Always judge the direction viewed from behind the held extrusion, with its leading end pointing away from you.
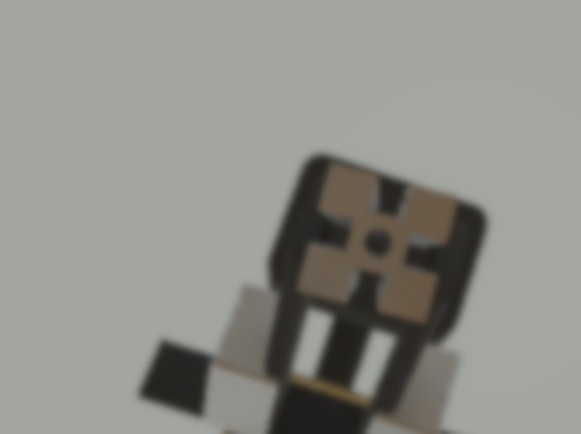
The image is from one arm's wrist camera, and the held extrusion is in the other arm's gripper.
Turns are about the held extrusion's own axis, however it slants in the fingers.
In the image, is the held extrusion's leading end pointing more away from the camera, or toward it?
Toward
